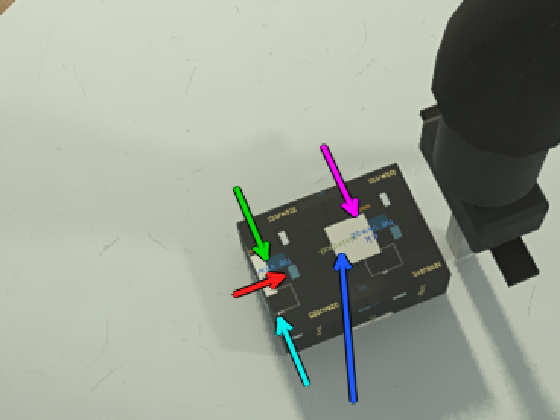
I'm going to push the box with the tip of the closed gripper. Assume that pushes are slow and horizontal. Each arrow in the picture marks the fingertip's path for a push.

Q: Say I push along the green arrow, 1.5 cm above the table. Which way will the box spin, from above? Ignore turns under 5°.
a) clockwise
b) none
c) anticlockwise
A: c

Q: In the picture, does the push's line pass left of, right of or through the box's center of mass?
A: Left of it

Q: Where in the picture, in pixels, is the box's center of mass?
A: [342, 258]

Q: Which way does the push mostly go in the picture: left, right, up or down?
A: down
